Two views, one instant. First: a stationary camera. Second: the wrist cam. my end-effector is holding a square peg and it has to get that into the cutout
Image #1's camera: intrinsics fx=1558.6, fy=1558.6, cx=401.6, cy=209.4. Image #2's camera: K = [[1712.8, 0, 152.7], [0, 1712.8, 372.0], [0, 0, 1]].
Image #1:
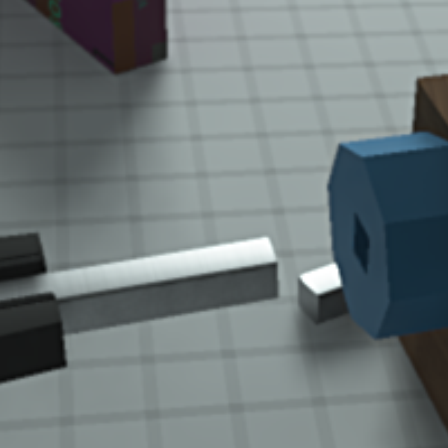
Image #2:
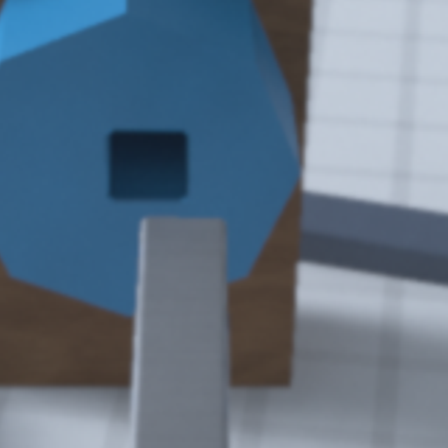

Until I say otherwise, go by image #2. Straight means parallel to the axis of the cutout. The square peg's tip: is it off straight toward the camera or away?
Toward, by 2.1°.

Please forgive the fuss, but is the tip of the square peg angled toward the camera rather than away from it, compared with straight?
Yes

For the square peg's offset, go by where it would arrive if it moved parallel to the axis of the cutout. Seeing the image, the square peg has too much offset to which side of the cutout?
The right

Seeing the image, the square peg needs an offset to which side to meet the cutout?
The left
